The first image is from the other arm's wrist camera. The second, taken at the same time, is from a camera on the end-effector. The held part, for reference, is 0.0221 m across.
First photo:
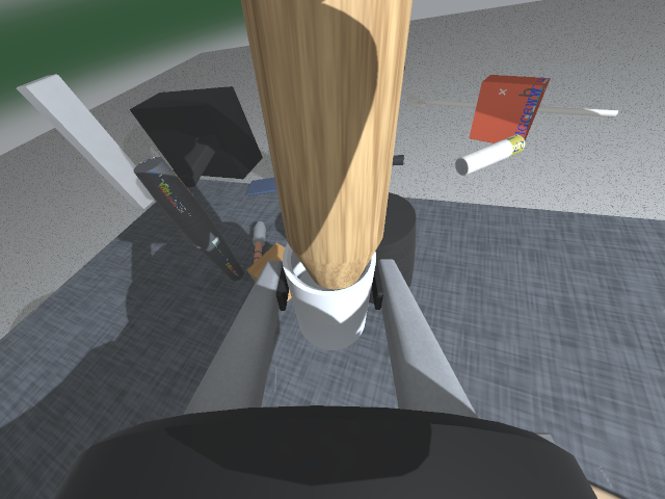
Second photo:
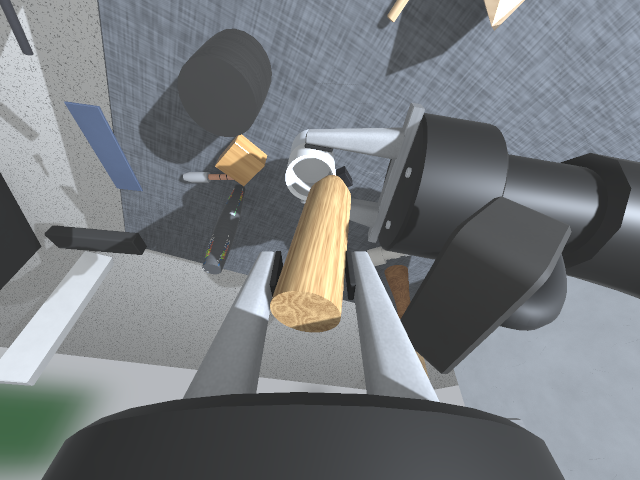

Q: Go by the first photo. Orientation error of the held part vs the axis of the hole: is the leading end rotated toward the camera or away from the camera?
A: toward

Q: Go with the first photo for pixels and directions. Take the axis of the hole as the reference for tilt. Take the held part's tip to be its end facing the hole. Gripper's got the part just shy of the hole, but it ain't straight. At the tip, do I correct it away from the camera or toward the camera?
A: Away

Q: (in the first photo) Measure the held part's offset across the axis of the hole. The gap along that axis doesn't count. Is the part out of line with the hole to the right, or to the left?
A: right

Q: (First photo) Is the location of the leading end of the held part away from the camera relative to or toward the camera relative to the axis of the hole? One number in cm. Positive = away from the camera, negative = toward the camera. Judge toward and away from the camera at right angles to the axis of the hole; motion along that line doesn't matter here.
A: -1.20

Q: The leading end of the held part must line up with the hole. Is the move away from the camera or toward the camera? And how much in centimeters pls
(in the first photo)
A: away, 1.20 cm
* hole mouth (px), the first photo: (329, 254)
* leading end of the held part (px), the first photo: (335, 269)
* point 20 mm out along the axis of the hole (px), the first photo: (326, 205)
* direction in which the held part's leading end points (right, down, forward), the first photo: [0.04, 0.76, 0.65]
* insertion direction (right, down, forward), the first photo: [0.02, 0.66, 0.75]
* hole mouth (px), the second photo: (310, 179)
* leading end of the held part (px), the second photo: (332, 185)
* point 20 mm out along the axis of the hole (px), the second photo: (309, 197)
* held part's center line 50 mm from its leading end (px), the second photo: (319, 246)
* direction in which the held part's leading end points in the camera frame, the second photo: [0.15, -0.64, 0.75]
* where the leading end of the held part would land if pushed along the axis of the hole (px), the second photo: (331, 178)
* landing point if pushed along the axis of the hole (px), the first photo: (335, 286)
